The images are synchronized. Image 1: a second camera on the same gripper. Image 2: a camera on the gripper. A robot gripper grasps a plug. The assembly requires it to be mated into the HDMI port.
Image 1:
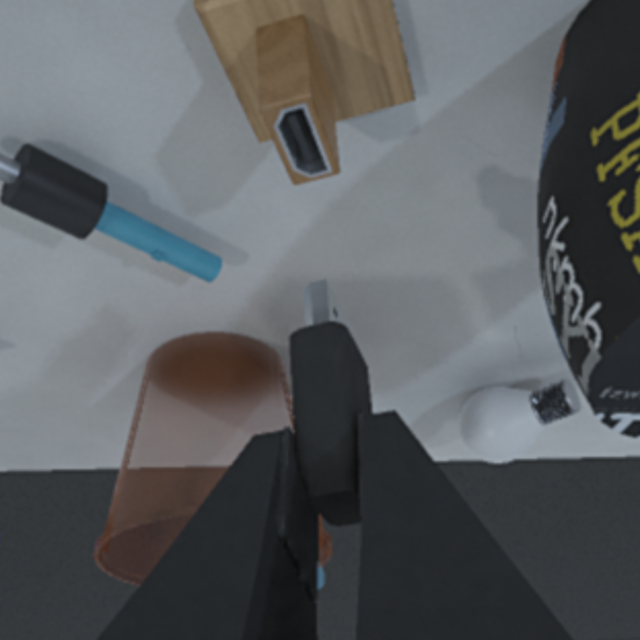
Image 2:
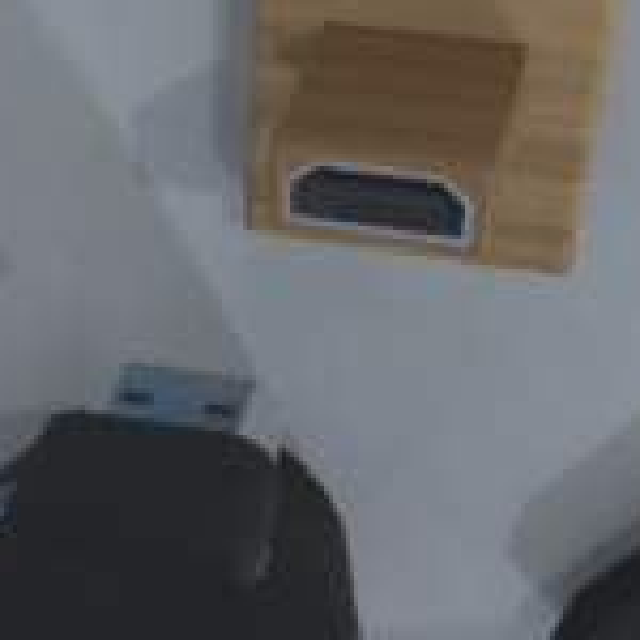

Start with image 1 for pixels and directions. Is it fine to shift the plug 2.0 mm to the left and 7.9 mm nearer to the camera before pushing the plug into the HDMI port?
Yes. It's already straight, so go ahead.
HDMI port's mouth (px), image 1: [301, 143]
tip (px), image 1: [325, 305]
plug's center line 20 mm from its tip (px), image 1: [334, 411]
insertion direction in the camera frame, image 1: [-0.07, -0.87, 0.48]
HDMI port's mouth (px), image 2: [377, 200]
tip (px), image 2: [193, 392]
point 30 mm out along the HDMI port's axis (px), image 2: [298, 421]
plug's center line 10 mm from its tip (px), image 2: [156, 478]
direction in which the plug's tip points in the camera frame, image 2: [0.30, -0.66, 0.69]
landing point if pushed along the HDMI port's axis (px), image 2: [281, 186]
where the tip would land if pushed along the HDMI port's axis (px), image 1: [315, 177]
